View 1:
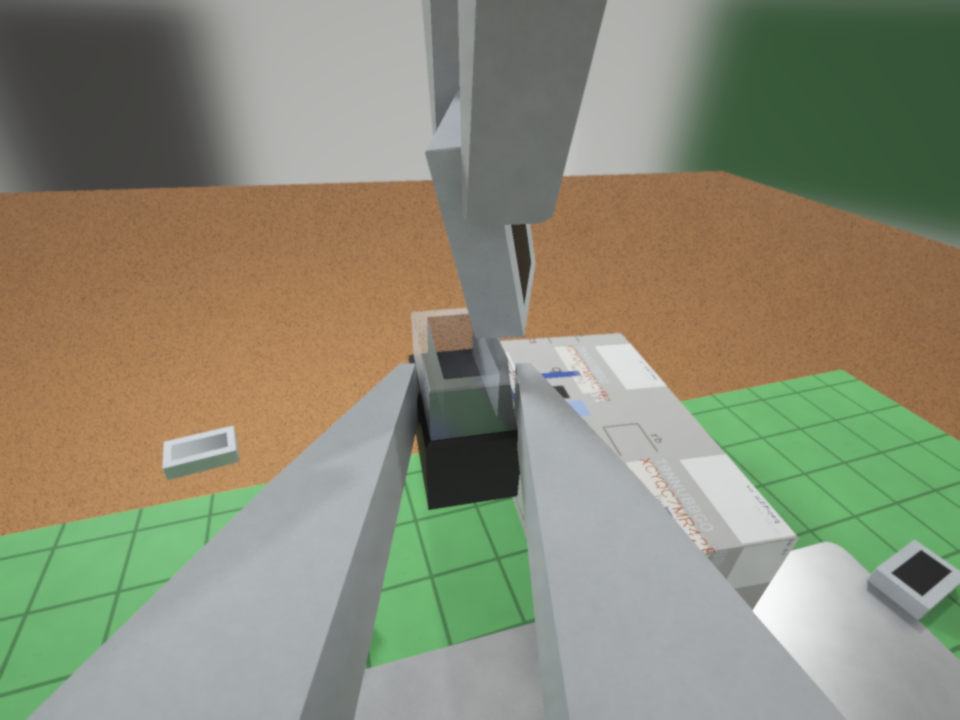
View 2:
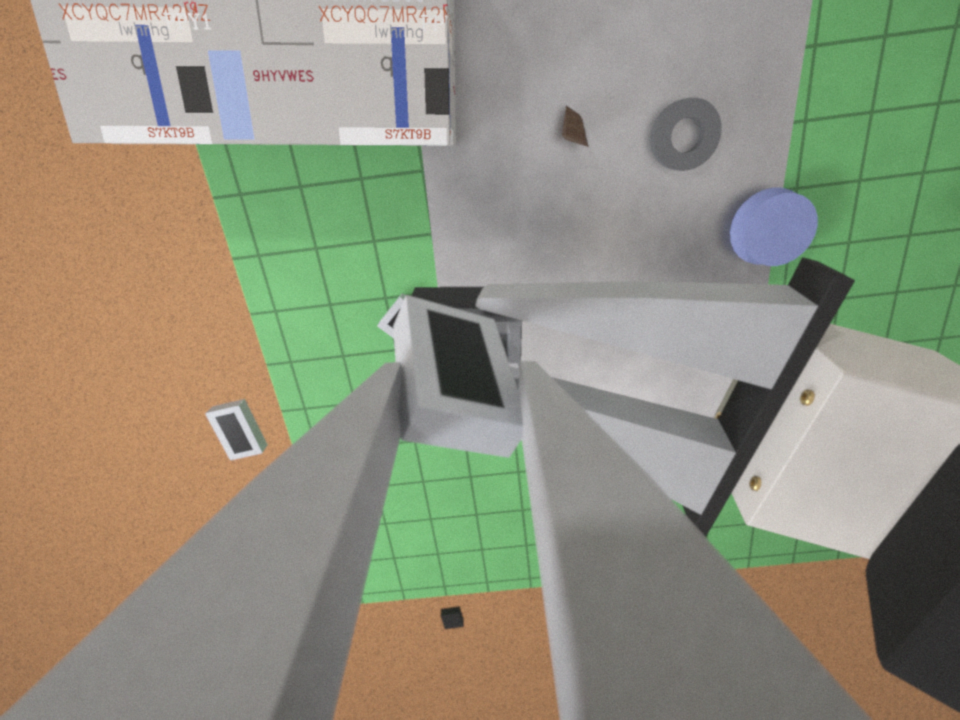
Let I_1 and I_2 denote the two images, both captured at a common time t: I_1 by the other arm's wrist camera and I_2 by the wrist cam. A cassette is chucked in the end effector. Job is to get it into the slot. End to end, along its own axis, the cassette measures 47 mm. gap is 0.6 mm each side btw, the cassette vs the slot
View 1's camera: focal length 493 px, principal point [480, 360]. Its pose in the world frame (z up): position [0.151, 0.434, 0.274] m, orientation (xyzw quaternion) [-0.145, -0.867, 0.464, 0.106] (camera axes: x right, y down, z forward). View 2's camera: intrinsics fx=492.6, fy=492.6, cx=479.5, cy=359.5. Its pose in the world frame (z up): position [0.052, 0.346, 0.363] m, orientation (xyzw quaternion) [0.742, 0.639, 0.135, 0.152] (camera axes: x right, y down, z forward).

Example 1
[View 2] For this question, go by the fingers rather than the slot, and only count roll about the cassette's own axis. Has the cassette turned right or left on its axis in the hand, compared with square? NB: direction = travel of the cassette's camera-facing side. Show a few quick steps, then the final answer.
Across its tip, its midline runs from [399, 310] to [486, 333]
Square in the fingers, that would run from [397, 327] to [490, 317]
So it's rolled about 25° right
Final answer: Right
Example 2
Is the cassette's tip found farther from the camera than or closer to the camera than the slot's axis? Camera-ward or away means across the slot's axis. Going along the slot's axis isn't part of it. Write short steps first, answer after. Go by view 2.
View 2: tip at [444, 322], slot at [465, 351]
View 1: tip at [507, 299], slot at [460, 342]
Let g be the gap along the axis, d the offset away from view 2's camera, and s the offset to the right in view 2
s ≈ -7.7 mm
In view 2 it looks -8.7 mm out along the axis: 0.4 g + 0.91 d + 0.05 s = -8.7
In view 1 it looks 11.5 mm out along the axis: 0.85 g - 0.03 d - 0.52 s = 11.5
Solving: g = 8.4 mm, d = -12.8 mm
Final answer: Closer
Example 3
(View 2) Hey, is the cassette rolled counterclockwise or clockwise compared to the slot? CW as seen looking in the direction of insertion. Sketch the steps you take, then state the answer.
Across its tip, its midline runs from [399, 310] to [486, 333]
Matched to the slot, that would run from [397, 326] to [490, 318]
So it's rolled about 23° clockwise
Final answer: Clockwise
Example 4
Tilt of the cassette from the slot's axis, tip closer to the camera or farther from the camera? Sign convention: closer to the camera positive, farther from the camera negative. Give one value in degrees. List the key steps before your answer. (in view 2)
Tip at [444, 322]
30 mm back along its center line: [457, 386]
If it were straight, that would be at [437, 363]
The difference has a component of 23.6 px farther from the camera
At about 3.4 px/mm, that's 23.6 / 3.4 = 6.9 mm
Its back end leans asin(6.9 / 30) = 13° that way, so its tip points closer to the camera
Final answer: +13
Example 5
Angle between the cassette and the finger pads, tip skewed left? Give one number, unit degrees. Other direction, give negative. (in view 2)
+10
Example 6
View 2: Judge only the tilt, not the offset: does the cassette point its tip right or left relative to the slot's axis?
Left
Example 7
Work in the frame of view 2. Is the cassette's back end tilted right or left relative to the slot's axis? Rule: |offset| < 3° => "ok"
Right
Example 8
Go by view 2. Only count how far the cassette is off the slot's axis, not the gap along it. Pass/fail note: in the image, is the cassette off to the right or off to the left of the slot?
Off to the left
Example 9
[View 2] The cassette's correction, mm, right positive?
7.7 mm
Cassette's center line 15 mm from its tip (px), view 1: [498, 251]
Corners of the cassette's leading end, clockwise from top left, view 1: [493, 266], [535, 264], [524, 338], [475, 338]
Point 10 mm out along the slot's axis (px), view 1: [460, 308]
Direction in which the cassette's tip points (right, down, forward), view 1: [0.19, 0.68, 0.71]
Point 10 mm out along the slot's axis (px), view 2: [464, 364]
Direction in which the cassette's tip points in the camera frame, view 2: [-0.17, -0.63, 0.76]
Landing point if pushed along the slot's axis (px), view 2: [445, 313]
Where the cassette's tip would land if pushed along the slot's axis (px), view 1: [505, 327]
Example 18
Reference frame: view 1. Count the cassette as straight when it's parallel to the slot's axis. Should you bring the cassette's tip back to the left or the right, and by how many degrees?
The left, 12°
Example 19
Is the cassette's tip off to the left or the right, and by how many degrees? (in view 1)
The right, 12°
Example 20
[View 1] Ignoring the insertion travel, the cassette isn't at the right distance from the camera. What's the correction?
Bring it closer to the camera.
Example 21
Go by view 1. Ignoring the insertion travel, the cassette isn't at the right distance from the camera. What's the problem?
It's too far from the camera.
